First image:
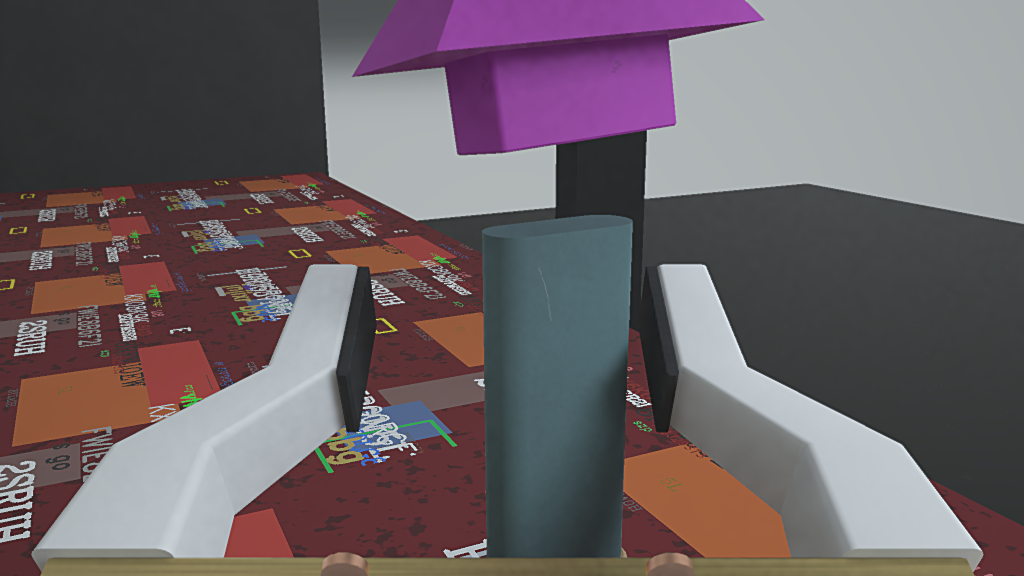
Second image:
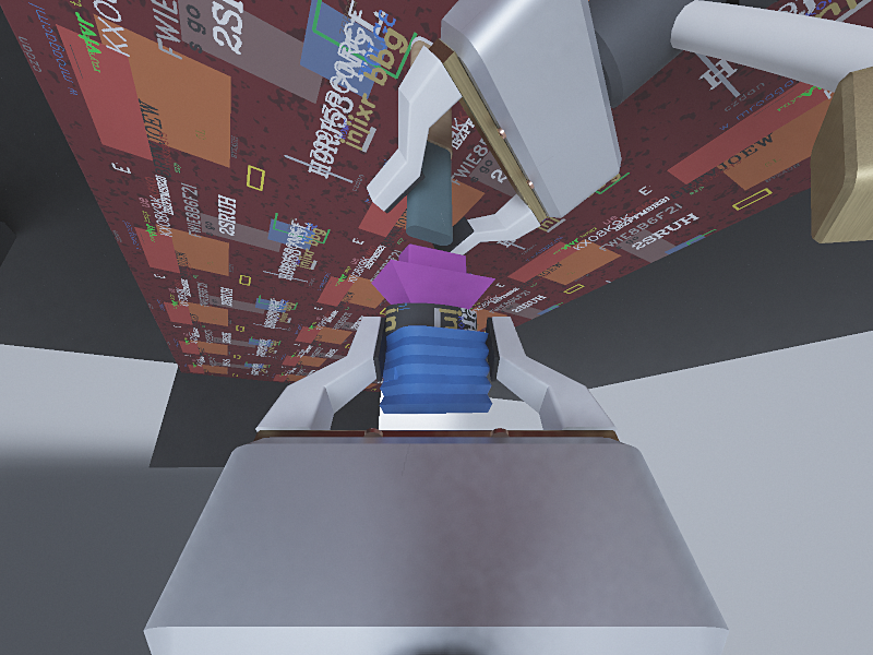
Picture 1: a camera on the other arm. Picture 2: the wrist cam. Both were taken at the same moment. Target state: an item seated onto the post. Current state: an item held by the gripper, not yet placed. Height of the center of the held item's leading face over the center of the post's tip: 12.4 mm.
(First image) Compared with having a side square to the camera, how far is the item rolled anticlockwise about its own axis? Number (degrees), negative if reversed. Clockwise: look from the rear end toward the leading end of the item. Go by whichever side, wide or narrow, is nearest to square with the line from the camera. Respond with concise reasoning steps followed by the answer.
Across its leading end, its midline runs from [477, 154] to [649, 127]
Square to the camera, that would run from [466, 153] to [671, 126]
So it's rolled about 33° anticlockwise
Answer: 33
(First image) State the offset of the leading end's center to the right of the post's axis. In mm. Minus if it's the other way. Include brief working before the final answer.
Leading end at [567, 140], post at [559, 225]
Gap along the axis ≈ 12.4 mm
Pushed straight on, it lands at [566, 228]
Its miss has a component of 7.6 px to the right
Scale that way ≈ 7.01 px/mm
Offset = 7.6 / 7.01 = 1.1 mm
Answer: 1.1
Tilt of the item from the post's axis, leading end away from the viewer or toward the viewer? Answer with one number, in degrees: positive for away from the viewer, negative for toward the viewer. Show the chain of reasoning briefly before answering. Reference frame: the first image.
If it were straight, the item would be seen about 84° from end-on
It's seen about 88° from end-on
Its rear end leans 88 - 84 = 4° away from the viewer, so its leading end points toward the viewer
Answer: -4
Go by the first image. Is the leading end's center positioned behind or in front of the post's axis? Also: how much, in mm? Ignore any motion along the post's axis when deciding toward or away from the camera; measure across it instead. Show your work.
The first image: leading end at [567, 140], post at [559, 225]
The second image: leading end at [432, 255], post at [429, 236]
Let g be the gap along the axis, d the offset away from the first image's camera, and s the offset to the right in the first image
s ≈ 1.1 mm
In the first image it looks 11.7 mm out along the axis: 0.98 g + 0.2 d = 11.7
In the second image it looks 1.3 mm across the axis (right is positive): -0.85 d - 0.53 s = 1.3
Solving: g = 12.4 mm, d = -2.2 mm
Answer: in front, 2.2 mm
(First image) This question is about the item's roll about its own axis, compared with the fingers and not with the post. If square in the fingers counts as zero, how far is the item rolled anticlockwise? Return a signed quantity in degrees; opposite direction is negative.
-26
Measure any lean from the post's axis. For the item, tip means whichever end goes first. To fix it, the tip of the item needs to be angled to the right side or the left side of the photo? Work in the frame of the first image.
It needs to be angled to the left side.
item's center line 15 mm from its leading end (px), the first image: [554, 28]
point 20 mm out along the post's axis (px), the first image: [560, 83]
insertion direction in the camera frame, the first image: [0.01, 0.96, 0.28]
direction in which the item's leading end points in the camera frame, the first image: [0.13, 0.97, 0.20]
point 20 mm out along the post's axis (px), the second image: [429, 272]
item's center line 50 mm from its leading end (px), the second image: [433, 364]
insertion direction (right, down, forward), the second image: [0.00, -0.93, 0.37]
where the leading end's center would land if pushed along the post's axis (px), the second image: [432, 233]
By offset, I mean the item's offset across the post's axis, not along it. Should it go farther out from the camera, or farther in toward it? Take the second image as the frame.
Farther out from the camera, 2.1 mm.
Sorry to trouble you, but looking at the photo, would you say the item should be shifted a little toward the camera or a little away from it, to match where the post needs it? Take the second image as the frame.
away
